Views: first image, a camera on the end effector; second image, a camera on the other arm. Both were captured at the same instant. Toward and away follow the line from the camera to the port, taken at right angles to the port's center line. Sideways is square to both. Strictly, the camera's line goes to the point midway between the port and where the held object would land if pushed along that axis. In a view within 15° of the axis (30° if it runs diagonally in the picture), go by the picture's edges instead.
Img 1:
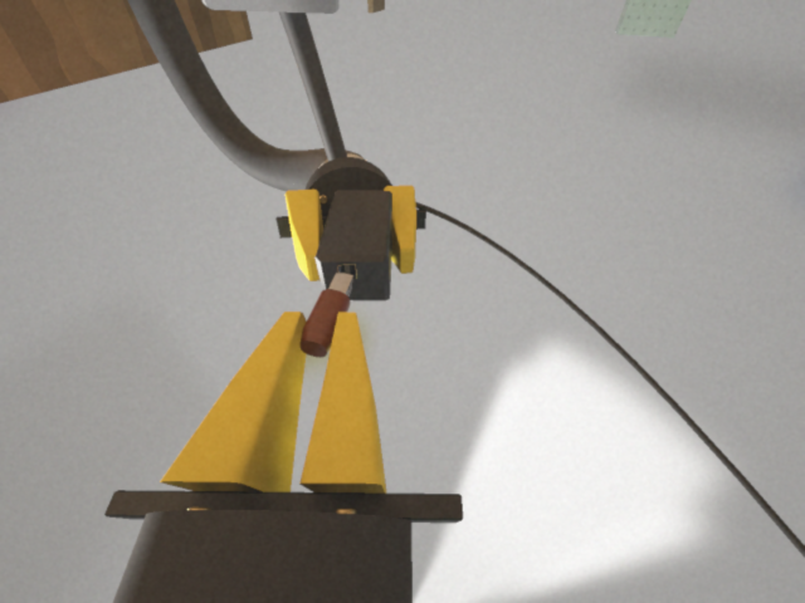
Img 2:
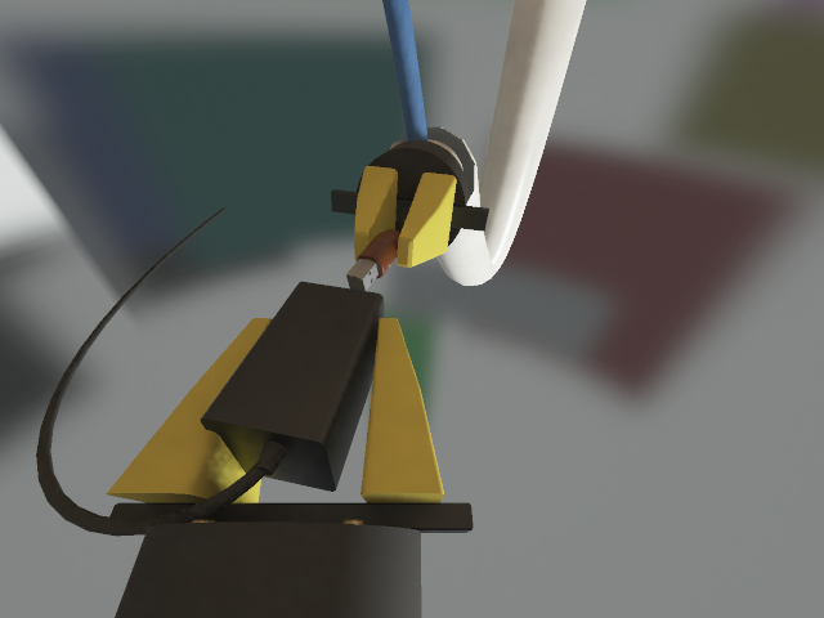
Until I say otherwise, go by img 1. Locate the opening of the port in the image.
(347, 271)
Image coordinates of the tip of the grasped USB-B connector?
(344, 279)
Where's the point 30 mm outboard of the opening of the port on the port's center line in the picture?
(337, 322)
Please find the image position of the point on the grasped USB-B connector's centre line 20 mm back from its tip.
(329, 313)
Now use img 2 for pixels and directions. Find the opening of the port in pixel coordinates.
(350, 300)
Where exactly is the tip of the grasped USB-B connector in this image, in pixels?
(356, 284)
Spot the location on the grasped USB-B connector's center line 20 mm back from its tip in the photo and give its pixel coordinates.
(377, 257)
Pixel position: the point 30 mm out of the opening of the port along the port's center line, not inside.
(371, 257)
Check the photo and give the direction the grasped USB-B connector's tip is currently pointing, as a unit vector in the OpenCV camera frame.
[-0.34, 0.62, -0.70]
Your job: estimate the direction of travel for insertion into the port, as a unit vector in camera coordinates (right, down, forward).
[-0.18, 0.64, -0.74]
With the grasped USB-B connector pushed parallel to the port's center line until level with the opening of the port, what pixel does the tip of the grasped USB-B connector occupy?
(349, 296)
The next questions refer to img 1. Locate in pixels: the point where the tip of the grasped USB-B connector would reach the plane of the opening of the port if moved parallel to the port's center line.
(346, 268)
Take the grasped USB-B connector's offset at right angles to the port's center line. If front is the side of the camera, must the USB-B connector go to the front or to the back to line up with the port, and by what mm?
To the back, 2 mm.
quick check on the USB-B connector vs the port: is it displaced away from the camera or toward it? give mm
toward the camera, 2 mm
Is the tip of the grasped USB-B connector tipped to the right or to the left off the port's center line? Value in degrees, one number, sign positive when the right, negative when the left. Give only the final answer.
9
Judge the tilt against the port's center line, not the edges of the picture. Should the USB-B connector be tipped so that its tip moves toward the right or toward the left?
Its tip should move toward the left.
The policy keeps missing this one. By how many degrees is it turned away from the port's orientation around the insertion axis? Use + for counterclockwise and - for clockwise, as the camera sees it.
-10°
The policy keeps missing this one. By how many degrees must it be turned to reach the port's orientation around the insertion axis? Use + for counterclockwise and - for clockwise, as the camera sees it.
10°
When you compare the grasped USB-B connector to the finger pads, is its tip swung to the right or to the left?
right
